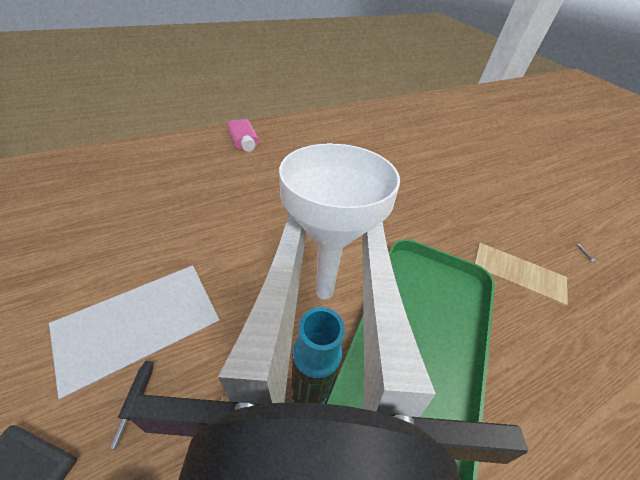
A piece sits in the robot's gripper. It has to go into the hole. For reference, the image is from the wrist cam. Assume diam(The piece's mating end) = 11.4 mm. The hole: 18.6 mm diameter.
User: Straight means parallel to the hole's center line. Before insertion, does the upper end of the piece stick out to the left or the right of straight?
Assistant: left
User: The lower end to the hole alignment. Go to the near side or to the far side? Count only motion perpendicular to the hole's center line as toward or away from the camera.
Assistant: near side
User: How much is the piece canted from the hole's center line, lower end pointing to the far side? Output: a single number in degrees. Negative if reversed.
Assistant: -5
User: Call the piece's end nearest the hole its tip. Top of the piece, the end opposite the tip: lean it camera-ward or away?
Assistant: Camera-ward
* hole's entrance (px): (322, 327)
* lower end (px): (324, 292)
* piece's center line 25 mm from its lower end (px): (328, 259)
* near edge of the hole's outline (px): (318, 345)
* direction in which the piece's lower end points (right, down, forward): [-0.07, 0.73, 0.68]
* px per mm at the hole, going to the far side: 1.8
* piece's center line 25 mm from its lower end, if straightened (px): (329, 263)
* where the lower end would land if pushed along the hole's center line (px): (323, 298)
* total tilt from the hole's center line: 5 degrees
